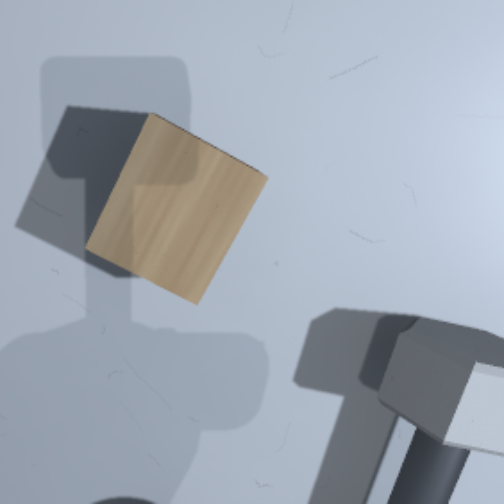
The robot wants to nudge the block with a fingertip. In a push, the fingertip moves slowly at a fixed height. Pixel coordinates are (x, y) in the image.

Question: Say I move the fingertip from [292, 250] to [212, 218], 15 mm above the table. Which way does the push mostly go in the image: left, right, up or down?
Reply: left

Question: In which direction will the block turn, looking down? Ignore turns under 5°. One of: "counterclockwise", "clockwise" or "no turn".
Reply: no turn
